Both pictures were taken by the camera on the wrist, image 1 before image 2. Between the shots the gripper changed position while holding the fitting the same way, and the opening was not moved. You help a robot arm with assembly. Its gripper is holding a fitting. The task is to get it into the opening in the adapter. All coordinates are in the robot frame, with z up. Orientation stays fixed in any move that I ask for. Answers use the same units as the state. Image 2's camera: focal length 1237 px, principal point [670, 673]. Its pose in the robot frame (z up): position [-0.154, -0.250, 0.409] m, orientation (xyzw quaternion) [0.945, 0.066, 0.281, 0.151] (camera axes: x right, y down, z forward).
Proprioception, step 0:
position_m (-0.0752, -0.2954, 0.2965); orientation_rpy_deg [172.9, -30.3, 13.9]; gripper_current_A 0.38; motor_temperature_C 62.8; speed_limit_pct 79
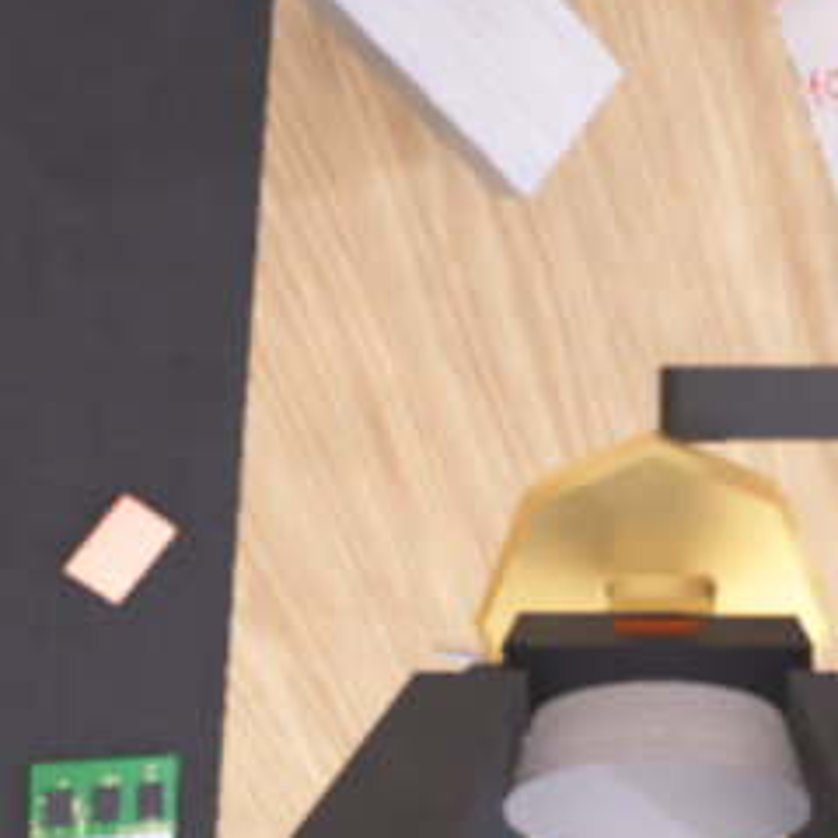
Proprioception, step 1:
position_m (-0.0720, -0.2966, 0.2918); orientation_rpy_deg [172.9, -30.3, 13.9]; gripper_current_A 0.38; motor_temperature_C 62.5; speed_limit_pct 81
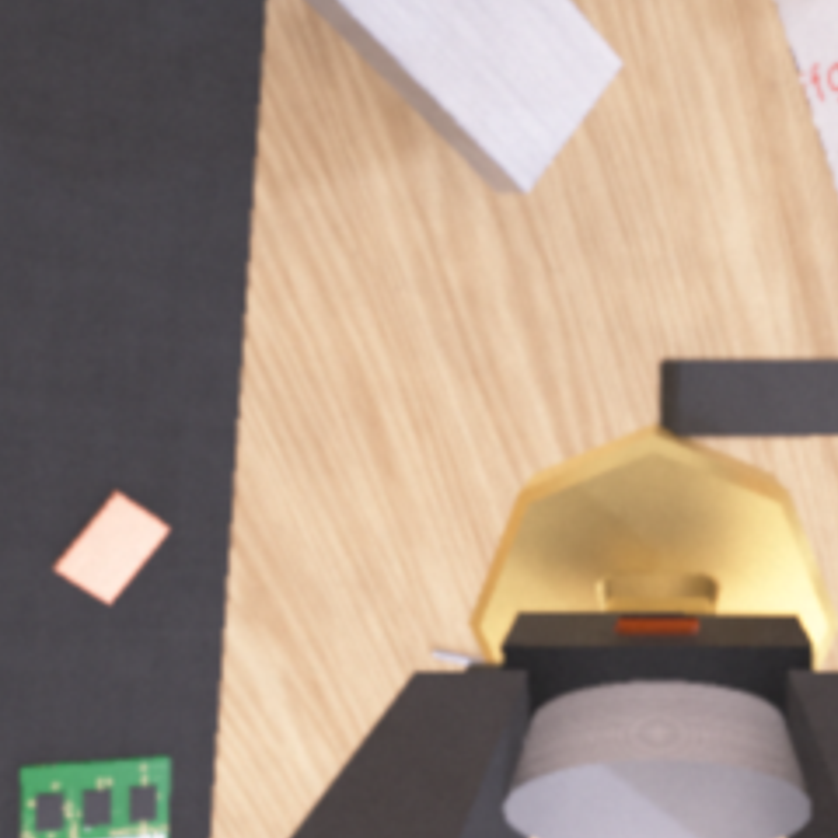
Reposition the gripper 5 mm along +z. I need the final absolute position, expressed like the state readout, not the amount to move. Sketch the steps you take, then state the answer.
Now at (-0.0720, -0.2966, 0.2918)
Move by (0.0000, 0.0000, 0.0050)
x: -0.0720 + 0.0000 = -0.0720
y: -0.2966 + 0.0000 = -0.2966
z: 0.2918 + 0.0050 = 0.2968
Answer: (-0.0720, -0.2966, 0.2968)
